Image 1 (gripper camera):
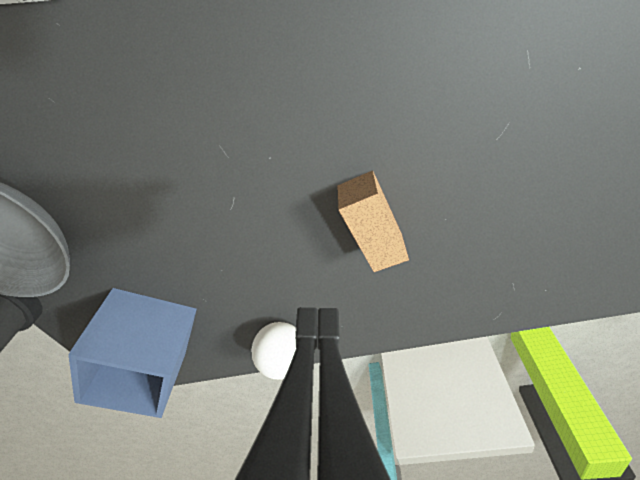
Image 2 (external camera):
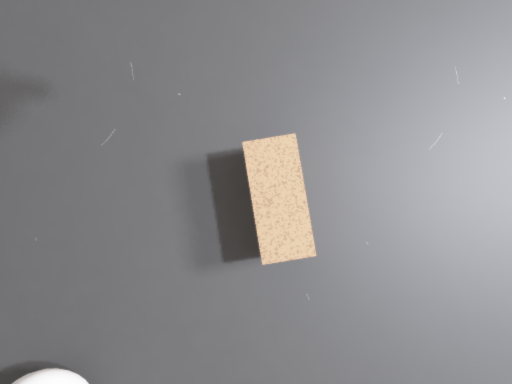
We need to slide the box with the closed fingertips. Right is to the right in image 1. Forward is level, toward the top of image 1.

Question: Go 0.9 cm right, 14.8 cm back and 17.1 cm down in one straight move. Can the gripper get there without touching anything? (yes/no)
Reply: yes
